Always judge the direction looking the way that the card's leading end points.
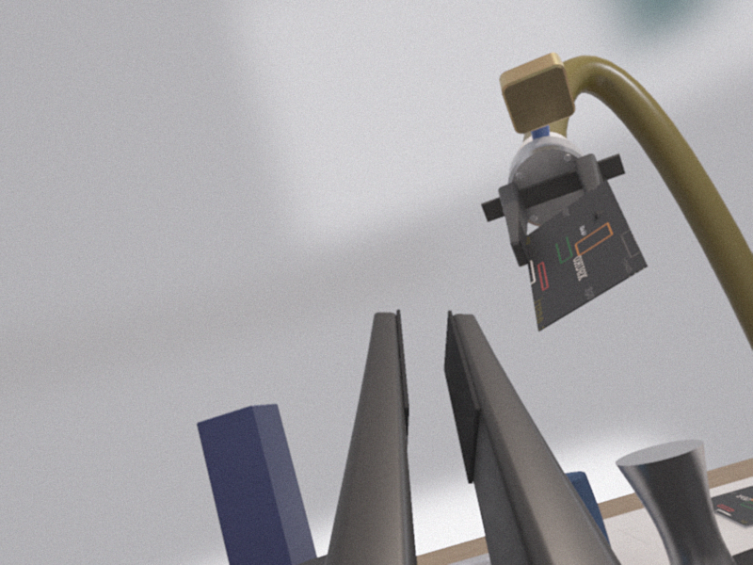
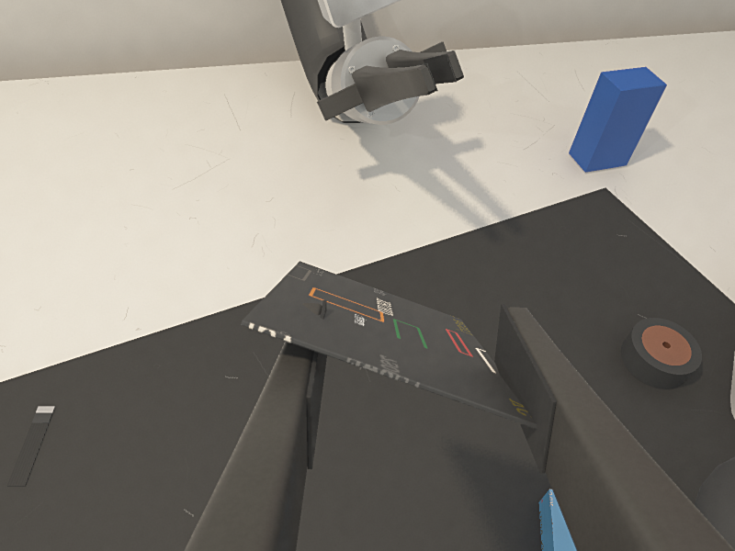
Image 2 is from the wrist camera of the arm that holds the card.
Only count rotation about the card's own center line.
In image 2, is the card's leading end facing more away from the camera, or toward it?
Away

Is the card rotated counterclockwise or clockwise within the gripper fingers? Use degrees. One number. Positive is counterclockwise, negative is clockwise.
-19
